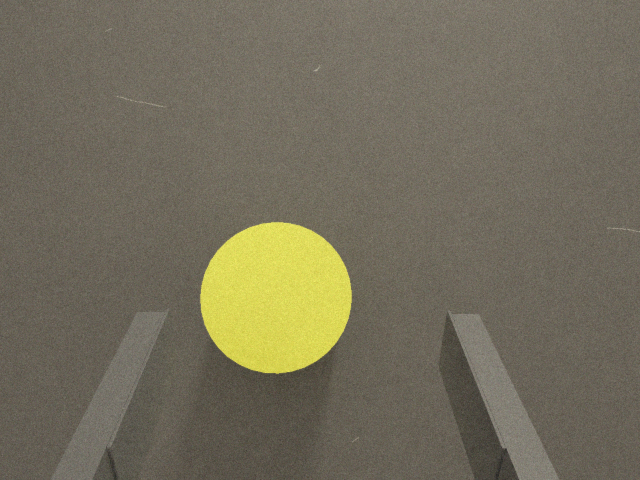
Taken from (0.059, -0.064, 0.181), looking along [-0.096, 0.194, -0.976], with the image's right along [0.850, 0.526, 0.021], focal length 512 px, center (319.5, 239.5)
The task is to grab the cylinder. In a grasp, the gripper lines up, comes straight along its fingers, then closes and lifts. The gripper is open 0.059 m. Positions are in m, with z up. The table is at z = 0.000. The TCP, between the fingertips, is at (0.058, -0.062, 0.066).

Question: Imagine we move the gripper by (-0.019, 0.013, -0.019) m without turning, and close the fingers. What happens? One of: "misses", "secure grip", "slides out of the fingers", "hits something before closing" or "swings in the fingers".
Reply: misses

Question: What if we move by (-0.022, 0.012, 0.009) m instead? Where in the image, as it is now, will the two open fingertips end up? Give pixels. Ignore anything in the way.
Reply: (107, 230) and (388, 233)

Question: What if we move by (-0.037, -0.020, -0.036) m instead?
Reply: (59, 331) and (265, 333)

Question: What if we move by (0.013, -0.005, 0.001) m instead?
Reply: (209, 390) and (485, 391)

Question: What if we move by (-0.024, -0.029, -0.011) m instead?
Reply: (30, 390) and (282, 391)
